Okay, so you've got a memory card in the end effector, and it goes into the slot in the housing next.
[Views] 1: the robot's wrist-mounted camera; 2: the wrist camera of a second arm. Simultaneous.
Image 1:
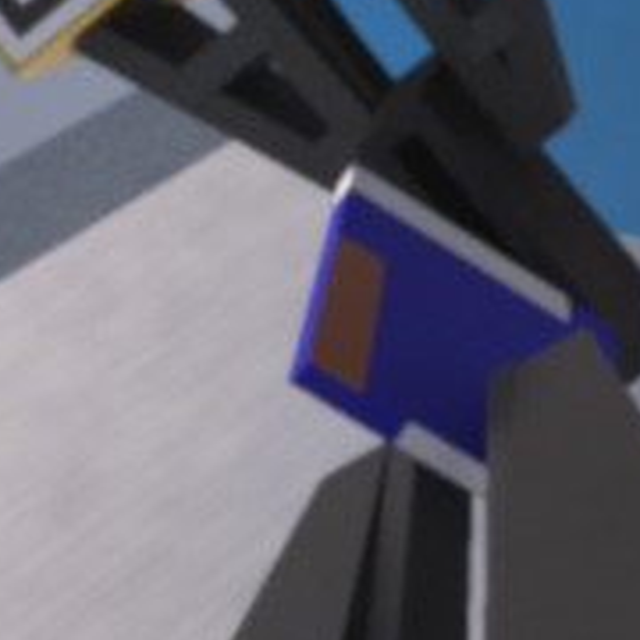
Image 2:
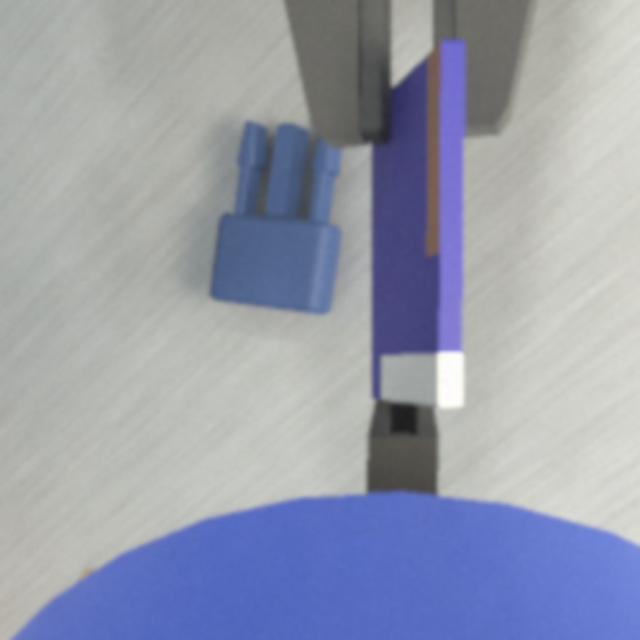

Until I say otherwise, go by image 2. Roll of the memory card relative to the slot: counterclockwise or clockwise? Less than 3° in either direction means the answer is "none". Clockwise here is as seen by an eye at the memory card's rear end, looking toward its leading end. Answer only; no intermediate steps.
counterclockwise
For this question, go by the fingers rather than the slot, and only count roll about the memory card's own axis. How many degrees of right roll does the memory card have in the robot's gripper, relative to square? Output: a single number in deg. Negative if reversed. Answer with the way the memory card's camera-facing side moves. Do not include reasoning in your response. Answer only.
24
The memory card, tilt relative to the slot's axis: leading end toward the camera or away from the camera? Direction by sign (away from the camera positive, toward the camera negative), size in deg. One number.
-6
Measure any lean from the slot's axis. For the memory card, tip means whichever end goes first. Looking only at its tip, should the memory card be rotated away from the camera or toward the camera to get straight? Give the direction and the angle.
Away from the camera, 6°
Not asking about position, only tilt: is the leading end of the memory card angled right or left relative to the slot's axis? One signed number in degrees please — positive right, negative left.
1
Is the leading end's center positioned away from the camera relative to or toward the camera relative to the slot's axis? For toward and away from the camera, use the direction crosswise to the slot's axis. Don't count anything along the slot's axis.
toward
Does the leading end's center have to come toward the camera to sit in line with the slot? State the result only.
no
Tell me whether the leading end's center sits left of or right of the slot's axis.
right
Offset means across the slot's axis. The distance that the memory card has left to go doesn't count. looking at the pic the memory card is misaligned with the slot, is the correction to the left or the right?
to the left
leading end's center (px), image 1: (478,255)
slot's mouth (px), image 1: (501,260)
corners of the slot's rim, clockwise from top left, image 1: (388,151), (414,130), (613,368), (587,387)
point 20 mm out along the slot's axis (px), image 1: (476,363)
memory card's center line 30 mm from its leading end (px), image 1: (471,456)
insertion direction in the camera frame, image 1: [0.06, -0.18, 0.98]
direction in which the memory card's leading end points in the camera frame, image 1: [-0.02, -0.24, 0.97]
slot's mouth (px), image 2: (403,413)
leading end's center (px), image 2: (411,402)
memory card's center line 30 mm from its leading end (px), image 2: (412,97)
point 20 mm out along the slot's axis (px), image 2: (408,214)
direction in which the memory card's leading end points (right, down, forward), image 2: [0.02, 0.99, 0.10]
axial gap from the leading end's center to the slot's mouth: 1.4 mm
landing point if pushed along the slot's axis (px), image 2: (411,416)
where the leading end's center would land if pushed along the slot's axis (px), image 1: (479,249)
